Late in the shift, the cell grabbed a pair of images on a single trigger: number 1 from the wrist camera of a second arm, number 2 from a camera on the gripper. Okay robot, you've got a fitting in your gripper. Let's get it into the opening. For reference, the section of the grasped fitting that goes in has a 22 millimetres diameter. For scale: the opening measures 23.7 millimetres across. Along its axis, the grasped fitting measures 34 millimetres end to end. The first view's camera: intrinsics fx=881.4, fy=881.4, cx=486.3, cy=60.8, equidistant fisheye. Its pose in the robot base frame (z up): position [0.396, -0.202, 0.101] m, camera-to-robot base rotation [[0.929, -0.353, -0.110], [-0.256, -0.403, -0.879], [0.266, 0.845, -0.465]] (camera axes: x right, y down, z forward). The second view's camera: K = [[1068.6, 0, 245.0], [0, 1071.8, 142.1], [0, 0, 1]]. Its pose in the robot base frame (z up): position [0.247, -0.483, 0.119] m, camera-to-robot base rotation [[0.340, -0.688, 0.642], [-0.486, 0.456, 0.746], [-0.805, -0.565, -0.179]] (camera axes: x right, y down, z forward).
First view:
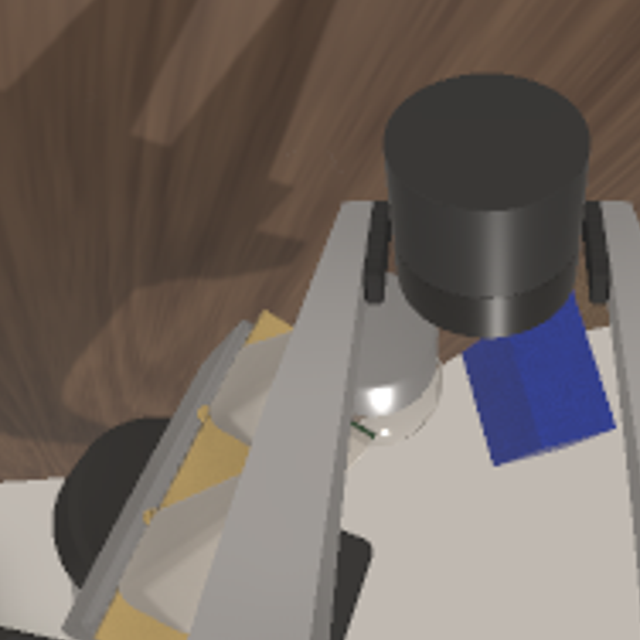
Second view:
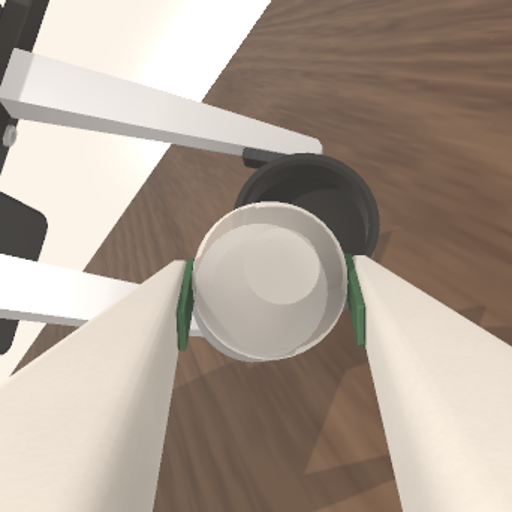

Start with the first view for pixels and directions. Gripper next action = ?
Swing the fitting's rear end 3° to the right and 10° nearer to the camera, pivoting on its leading end. Move the fitting 19.1 mm to the right and 3.6 mm further from the camera. Then push it straight in.
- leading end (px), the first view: (368, 326)
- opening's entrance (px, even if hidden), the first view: (486, 265)
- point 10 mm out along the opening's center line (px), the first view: (486, 304)
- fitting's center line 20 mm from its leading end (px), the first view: (374, 376)
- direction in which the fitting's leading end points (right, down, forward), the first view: [0.07, -0.70, -0.72]
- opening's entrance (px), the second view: (305, 221)
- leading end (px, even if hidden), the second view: (253, 298)
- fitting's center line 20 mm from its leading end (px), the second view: (268, 281)
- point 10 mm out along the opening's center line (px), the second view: (307, 204)
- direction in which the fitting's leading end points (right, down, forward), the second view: [-0.11, 0.28, 0.95]
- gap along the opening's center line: 8.8 mm
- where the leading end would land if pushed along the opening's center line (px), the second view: (254, 310)
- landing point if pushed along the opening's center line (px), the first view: (363, 292)
